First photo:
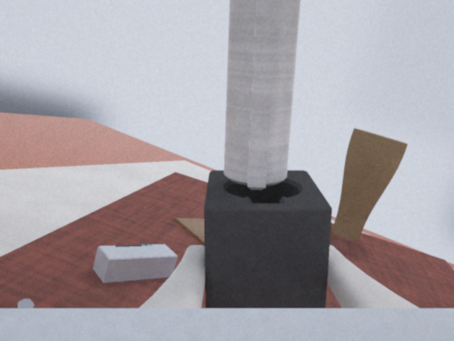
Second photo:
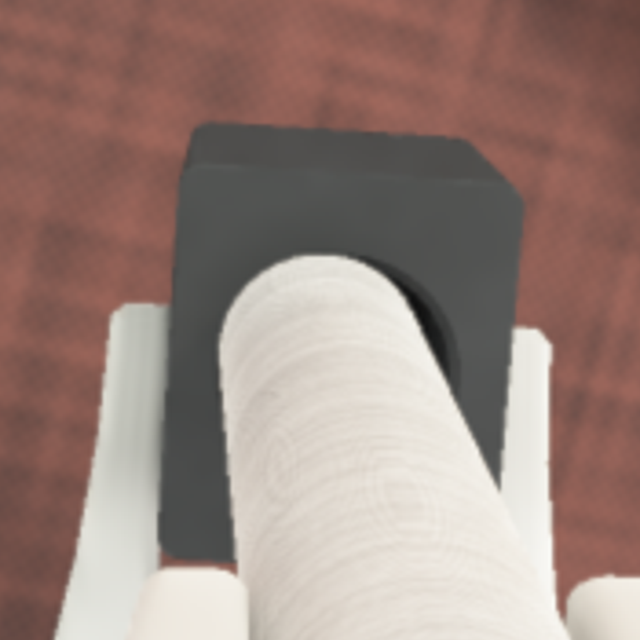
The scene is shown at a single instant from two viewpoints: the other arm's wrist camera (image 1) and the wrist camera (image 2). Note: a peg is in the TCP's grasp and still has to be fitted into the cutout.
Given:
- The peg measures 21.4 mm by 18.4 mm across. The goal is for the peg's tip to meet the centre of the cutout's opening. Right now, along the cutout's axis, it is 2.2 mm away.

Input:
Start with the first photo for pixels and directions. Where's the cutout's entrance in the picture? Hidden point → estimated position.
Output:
(262, 186)

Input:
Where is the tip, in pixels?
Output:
(255, 176)

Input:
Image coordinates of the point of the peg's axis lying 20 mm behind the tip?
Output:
(258, 108)

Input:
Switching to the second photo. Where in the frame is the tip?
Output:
(318, 350)

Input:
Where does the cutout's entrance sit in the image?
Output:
(338, 374)

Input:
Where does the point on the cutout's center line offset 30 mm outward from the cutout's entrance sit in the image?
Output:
(353, 449)

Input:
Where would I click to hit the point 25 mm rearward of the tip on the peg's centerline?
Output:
(338, 421)

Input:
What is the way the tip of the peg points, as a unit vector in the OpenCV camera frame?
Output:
[-0.02, -0.21, 0.98]

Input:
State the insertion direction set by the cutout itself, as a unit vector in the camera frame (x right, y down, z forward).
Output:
[0.02, -0.17, 0.99]

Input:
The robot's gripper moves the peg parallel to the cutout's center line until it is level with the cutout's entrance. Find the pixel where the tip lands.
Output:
(317, 345)

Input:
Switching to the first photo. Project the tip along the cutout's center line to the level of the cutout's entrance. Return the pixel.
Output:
(254, 184)

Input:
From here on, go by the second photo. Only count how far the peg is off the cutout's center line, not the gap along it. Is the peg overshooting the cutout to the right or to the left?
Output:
left

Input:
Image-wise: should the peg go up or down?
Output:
Down

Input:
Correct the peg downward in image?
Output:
Yes

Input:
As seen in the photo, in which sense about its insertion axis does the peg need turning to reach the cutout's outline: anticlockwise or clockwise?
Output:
anticlockwise

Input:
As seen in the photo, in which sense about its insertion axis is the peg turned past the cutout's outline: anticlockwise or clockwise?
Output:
clockwise

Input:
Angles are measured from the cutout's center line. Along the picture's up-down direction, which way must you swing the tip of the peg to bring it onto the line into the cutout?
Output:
Downward
